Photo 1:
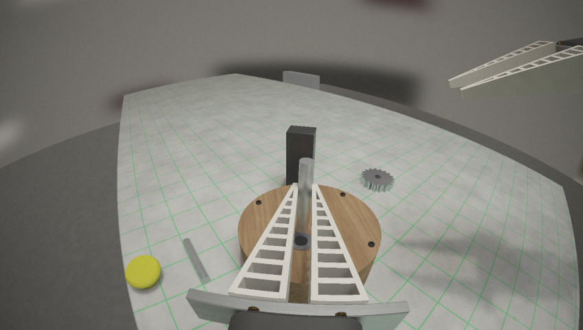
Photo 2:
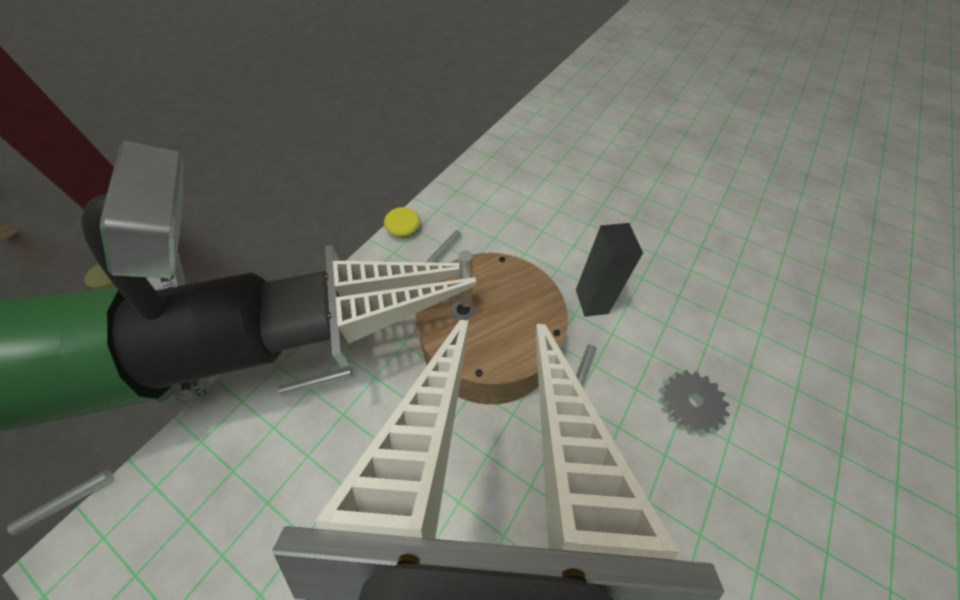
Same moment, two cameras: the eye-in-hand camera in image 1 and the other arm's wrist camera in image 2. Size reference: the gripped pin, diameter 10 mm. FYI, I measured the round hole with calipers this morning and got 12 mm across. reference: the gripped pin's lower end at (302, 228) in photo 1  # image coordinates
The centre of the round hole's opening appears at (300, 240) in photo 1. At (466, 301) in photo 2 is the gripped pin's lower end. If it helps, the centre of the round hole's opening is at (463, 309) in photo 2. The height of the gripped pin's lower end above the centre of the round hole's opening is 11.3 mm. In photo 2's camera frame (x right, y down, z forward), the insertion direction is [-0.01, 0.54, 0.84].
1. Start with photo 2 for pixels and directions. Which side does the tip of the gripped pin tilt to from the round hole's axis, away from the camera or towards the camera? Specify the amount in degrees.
Away, 1°
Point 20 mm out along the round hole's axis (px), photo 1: (301, 223)
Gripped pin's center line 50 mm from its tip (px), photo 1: (305, 176)
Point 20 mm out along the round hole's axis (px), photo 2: (462, 296)
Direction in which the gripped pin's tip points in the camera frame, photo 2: [-0.02, 0.53, 0.85]
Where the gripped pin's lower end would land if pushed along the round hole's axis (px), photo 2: (466, 309)
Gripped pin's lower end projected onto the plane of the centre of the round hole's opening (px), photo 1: (301, 238)
